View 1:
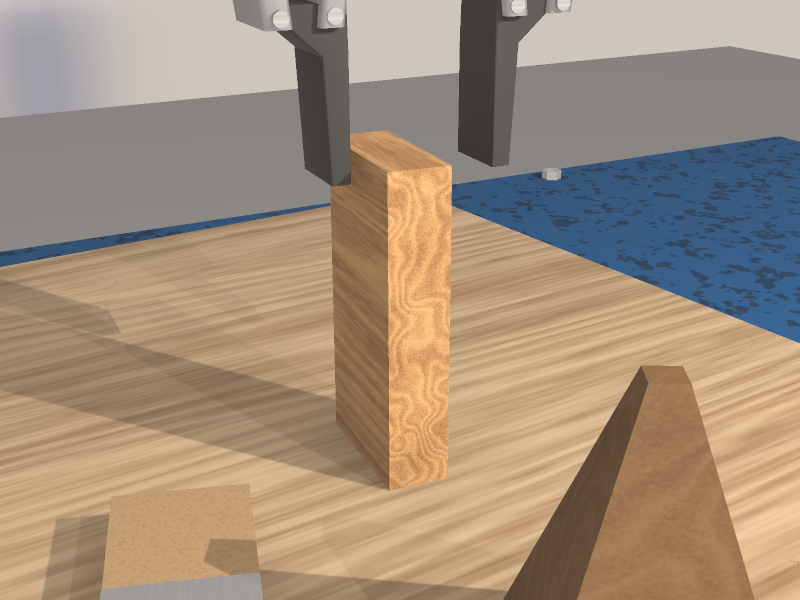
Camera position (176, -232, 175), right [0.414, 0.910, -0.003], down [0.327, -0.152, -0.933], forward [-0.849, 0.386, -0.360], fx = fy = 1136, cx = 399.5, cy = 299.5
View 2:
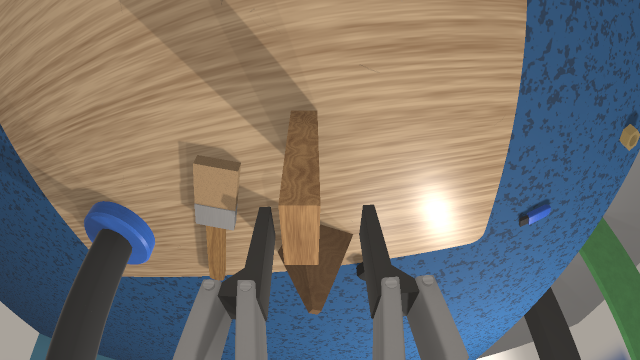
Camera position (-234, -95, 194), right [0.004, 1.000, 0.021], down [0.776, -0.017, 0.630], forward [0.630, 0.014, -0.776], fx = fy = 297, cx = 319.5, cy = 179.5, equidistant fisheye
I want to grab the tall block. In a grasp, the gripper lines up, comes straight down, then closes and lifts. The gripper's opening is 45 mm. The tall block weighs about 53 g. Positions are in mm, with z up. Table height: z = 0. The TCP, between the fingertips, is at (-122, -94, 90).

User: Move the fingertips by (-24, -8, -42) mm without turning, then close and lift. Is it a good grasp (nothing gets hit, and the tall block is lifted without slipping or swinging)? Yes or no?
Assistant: Yes

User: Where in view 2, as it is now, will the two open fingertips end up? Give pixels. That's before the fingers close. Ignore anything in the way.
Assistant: (262, 138) and (340, 137)

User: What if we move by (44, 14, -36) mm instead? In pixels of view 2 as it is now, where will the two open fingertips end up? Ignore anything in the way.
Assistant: (304, 227) and (368, 225)

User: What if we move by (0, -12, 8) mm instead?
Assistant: (249, 234) and (339, 233)

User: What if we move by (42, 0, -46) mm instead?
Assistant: (285, 214) and (348, 213)

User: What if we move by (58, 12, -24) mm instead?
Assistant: (302, 252) and (365, 250)
